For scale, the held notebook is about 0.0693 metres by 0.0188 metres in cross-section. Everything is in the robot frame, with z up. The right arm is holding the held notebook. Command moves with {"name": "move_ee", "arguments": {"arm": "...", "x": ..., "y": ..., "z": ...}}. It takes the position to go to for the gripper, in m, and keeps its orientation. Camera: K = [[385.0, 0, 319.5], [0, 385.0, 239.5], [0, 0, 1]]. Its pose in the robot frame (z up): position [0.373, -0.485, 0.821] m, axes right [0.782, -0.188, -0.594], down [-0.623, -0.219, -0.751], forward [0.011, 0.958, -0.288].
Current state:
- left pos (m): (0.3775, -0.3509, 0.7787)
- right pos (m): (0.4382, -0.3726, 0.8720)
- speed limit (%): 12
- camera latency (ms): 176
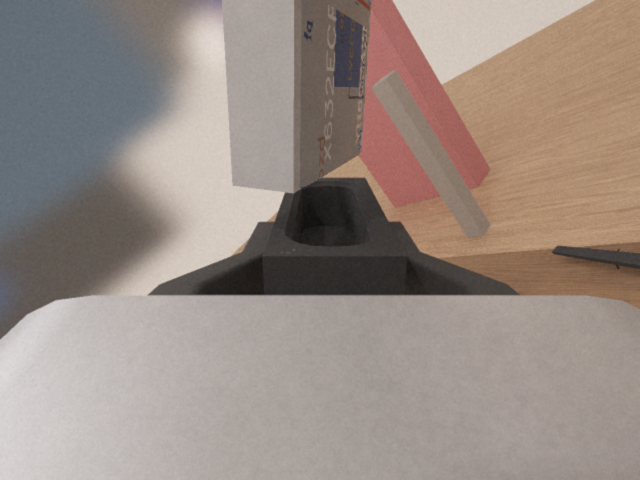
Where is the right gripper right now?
(0.4382, -0.3726, 0.8720)
